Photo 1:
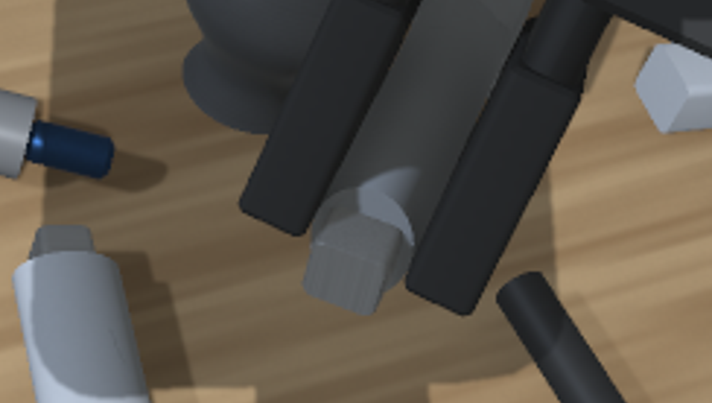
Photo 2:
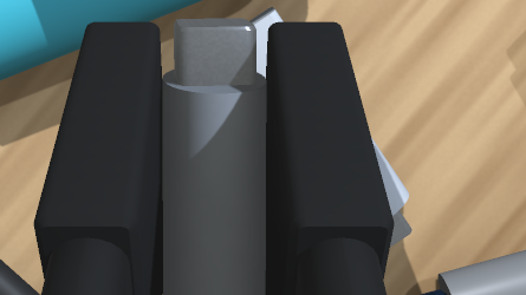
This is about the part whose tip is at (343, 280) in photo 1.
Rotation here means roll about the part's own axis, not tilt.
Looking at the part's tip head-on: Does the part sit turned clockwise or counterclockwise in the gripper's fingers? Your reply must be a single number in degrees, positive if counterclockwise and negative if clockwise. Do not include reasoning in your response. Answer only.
6.9
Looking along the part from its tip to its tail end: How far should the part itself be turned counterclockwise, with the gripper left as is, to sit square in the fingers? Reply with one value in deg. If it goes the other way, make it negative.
-6.9
